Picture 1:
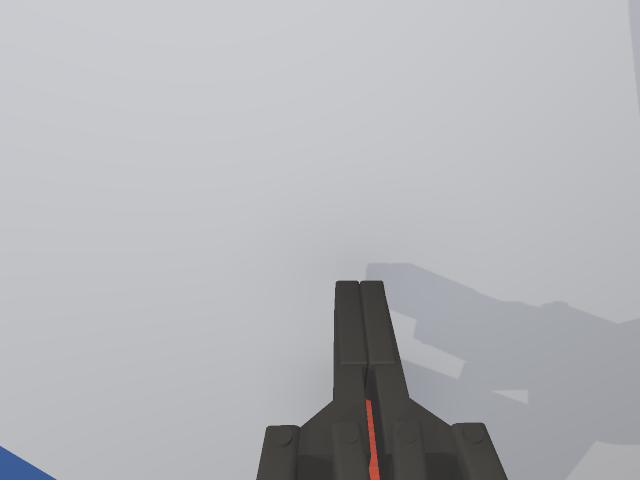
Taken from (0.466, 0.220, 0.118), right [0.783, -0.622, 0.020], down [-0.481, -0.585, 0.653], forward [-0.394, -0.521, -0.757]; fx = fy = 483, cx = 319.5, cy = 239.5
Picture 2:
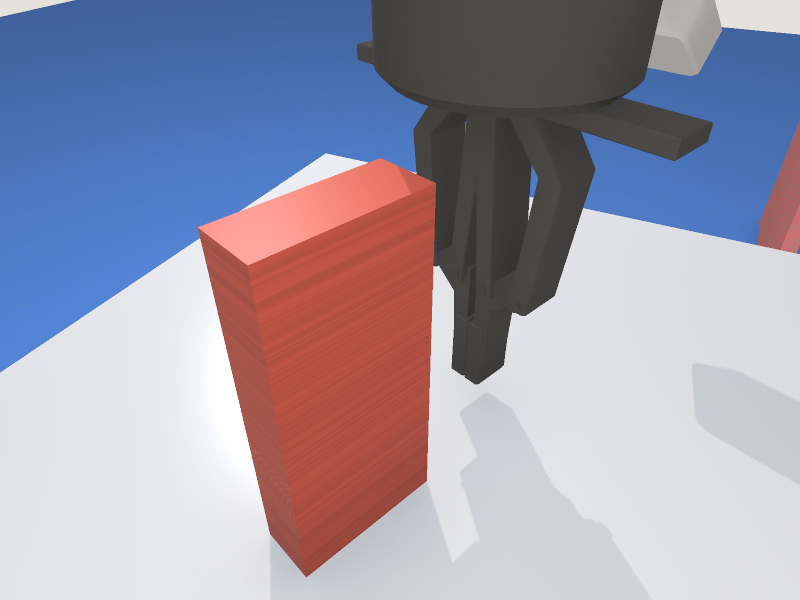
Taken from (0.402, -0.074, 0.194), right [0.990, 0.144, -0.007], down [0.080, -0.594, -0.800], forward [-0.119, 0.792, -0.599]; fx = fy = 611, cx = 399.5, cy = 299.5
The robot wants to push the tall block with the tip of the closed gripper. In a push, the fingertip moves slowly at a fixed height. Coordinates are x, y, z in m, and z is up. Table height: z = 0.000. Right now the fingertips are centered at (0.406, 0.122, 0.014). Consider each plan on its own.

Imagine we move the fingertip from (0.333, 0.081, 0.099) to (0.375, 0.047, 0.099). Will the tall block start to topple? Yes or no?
Yes

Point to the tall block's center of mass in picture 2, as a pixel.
(340, 385)

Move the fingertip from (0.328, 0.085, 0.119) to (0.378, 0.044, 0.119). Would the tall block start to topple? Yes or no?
Yes

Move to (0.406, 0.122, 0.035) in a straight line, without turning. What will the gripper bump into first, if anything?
Nothing
